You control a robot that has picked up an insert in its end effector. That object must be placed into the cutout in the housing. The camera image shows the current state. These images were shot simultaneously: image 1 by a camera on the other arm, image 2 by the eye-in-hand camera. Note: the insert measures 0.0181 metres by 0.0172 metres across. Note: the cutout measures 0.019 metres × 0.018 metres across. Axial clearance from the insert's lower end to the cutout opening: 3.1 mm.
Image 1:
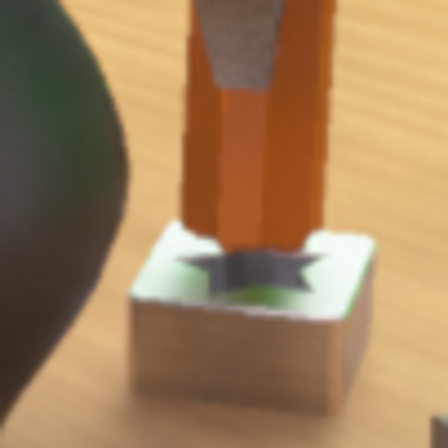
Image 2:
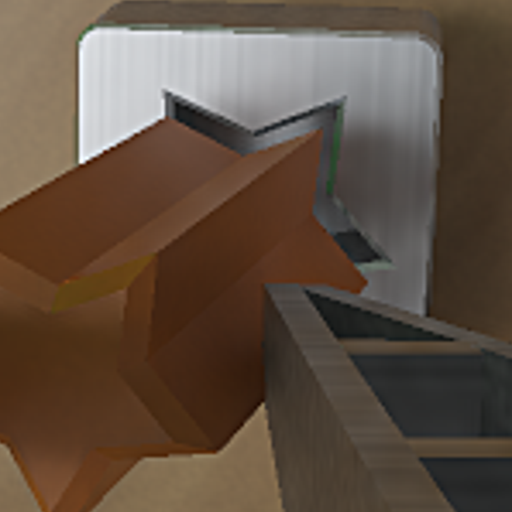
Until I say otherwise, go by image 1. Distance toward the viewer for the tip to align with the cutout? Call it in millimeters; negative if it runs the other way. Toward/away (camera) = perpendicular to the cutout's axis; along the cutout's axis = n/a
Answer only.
0.0
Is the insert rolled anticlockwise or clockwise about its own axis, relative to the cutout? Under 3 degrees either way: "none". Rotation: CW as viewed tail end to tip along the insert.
none
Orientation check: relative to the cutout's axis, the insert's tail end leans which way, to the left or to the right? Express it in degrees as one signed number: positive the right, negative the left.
1
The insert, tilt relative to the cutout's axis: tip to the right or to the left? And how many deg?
Left, 1 degree
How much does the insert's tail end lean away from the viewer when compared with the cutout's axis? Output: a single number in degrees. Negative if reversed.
11
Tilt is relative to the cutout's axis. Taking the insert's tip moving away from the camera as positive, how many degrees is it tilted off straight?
-11°
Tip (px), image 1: (253, 243)
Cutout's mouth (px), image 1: (253, 265)
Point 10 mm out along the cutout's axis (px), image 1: (255, 192)
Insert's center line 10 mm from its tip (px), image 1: (257, 164)
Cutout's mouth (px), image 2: (250, 213)
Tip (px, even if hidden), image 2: (246, 225)
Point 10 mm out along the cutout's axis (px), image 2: (237, 248)
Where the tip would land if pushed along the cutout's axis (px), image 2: (250, 215)
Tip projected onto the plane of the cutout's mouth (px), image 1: (252, 265)
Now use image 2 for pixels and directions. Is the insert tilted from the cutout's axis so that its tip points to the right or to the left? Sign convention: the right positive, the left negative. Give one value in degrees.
11
